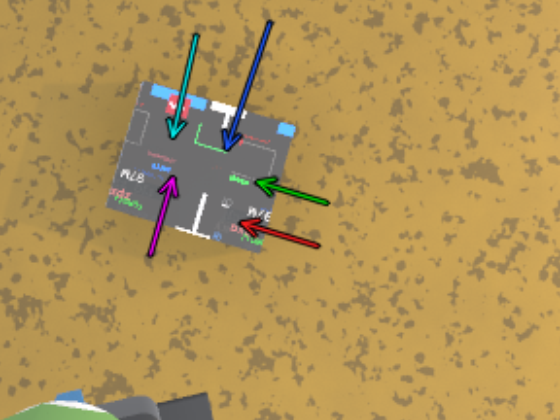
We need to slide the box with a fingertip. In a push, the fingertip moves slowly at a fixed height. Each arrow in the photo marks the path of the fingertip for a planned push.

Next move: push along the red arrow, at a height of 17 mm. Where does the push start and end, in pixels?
From [317, 246] to [242, 223]

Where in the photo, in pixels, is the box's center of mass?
[199, 165]

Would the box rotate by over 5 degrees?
Yes.
